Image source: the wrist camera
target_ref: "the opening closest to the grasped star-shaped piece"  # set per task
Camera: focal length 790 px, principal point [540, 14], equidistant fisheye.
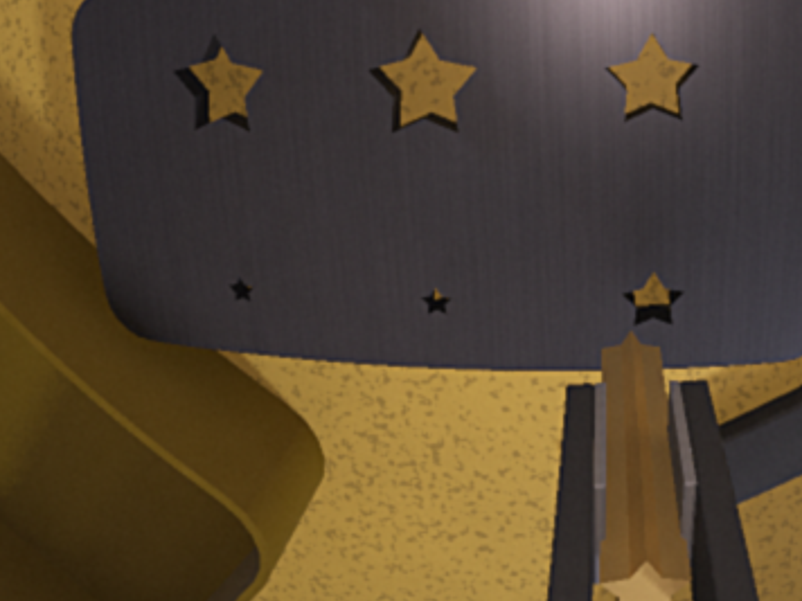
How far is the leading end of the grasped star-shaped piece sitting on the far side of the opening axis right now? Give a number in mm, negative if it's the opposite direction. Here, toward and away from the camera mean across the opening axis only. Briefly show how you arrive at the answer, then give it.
Tip at [630, 356], opening at [653, 302]
Gap along the axis ≈ 19.4 mm
Pushed straight in, it lands at [627, 306]
Its miss has a component of 0.7 px further from the camera
Scale that way ≈ 4.85 px/mm
Offset = 0.7 / 4.85 = 0.1 mm
=> 0.1
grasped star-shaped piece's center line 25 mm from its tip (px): [636, 443]
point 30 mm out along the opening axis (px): [665, 384]
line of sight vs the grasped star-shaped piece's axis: 29°
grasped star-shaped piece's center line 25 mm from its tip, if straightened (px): [636, 443]
